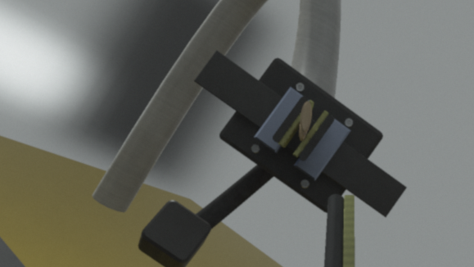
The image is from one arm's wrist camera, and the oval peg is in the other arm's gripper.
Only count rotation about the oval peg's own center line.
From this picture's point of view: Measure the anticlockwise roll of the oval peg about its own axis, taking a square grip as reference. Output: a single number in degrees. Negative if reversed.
28.7
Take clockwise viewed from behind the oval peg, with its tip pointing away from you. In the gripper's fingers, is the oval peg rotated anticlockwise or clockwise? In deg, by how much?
clockwise, 28.7°
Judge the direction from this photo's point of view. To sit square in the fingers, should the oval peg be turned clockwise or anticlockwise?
clockwise
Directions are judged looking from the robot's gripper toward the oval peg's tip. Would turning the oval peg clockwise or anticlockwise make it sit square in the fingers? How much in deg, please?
anticlockwise, 28.7°
